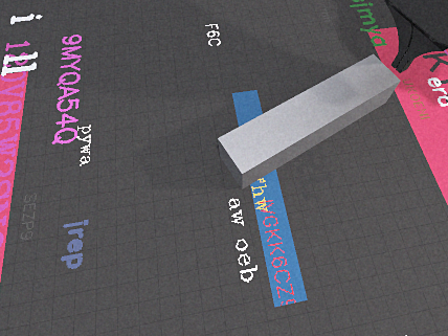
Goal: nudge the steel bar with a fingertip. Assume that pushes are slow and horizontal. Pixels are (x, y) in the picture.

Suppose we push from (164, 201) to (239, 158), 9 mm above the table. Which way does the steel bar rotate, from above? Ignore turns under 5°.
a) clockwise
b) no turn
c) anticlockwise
b
